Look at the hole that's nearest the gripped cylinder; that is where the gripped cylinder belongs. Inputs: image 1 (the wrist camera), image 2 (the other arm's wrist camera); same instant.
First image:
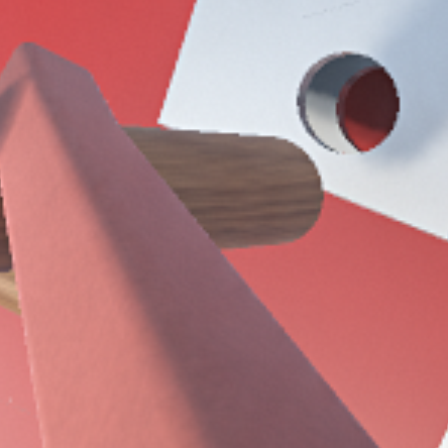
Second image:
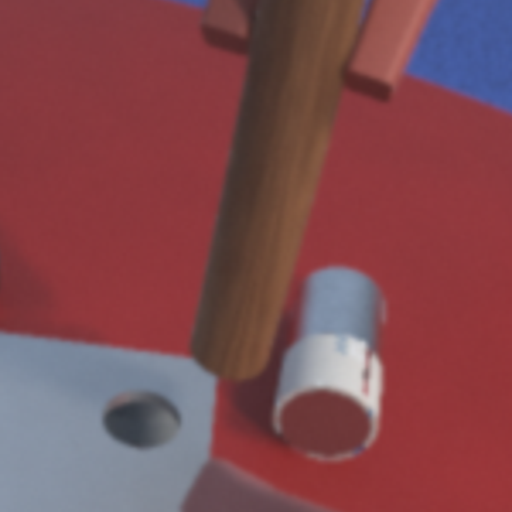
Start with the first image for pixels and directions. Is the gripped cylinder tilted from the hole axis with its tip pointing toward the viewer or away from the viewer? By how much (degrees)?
1° toward
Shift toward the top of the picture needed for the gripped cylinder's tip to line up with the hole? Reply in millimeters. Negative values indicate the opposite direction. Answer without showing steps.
19.6
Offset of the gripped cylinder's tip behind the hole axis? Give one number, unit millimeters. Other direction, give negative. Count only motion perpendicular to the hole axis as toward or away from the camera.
2.4
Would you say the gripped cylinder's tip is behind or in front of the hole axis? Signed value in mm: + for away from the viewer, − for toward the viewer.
2.4
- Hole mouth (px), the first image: (346, 102)
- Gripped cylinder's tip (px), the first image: (271, 189)
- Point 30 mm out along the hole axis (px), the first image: (290, 87)
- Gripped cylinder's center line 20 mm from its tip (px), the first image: (223, 190)
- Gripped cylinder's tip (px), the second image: (228, 351)
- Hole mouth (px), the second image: (141, 418)
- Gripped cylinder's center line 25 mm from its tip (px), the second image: (247, 275)
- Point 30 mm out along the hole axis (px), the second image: (151, 336)
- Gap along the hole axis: 27.4 mm
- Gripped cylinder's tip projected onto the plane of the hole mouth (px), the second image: (213, 425)
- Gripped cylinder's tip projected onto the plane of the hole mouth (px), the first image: (325, 193)
